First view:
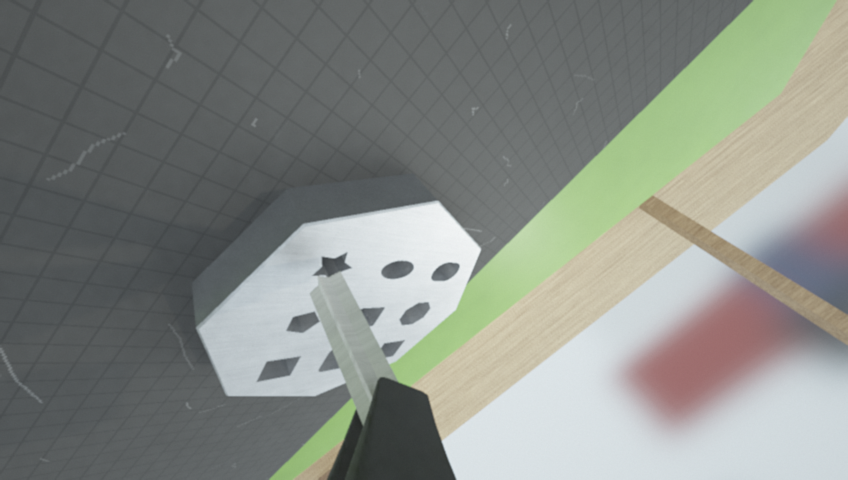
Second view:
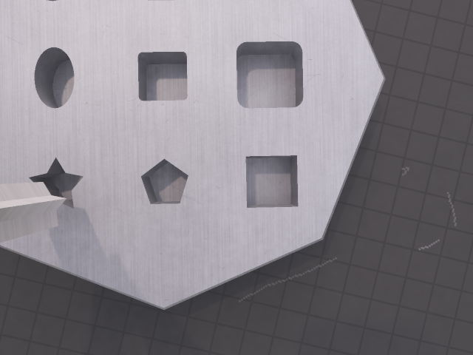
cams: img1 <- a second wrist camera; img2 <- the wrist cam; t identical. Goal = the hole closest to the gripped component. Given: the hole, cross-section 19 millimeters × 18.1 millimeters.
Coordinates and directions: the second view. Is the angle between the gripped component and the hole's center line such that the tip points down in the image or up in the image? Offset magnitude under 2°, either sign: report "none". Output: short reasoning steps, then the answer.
Tip at [44, 206]
20 mm back along its center line: [15, 211]
If it were straight, that would be at [18, 210]
The difference has a component of 0.7 px down in the image
At about 3.51 px/mm, that's 0.7 / 3.51 = 0.2 mm
Its tail end leans asin(0.2 / 20) = 1° that way, so its tip points up in the image
Answer: none
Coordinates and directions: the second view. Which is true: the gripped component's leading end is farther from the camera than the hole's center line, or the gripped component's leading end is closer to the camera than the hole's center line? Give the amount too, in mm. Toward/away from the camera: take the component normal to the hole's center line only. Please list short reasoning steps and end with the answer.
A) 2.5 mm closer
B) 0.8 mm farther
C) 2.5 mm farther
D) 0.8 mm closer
The second view: tip at [44, 206], hole at [56, 185]
The first view: tip at [327, 283], hole at [333, 267]
Let g be the gap along the axis, d the offset away from the second view's camera, and s the offset downward in the second view
s ≈ 6.5 mm
In the second view it looks 3.9 mm out along the axis: 0.33 g + 0.94 d - 0.05 s = 3.9
In the first view it looks 5.3 mm out along the axis: 0.76 g - 0.53 d - 0.37 s = 5.3
Solving: g = 10.7 mm, d = 0.8 mm
Answer: B
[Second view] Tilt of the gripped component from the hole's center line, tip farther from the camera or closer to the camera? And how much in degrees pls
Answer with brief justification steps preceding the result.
Tip at [44, 206]
20 mm back along its center line: [15, 211]
If it were straight, that would be at [18, 210]
The difference has a component of 3.4 px farther from the camera
At about 3.55 px/mm, that's 3.4 / 3.55 = 1.0 mm
Its tail end leans asin(1.0 / 20) = 3° that way, so its tip points closer to the camera
Answer: 3° closer
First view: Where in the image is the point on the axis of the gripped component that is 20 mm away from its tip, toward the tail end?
[344, 320]
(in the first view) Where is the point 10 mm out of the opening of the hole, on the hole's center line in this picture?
[340, 283]
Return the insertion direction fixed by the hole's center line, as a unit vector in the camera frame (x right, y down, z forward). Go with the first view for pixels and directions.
[-0.49, -0.64, 0.59]
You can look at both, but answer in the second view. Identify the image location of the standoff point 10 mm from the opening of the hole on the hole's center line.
[45, 186]
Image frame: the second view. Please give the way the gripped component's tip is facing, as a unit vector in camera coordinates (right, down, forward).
[0.02, -0.01, 1.00]
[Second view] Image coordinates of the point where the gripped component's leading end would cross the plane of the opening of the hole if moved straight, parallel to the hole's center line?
[56, 204]
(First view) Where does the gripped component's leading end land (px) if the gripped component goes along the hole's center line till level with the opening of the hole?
[319, 266]
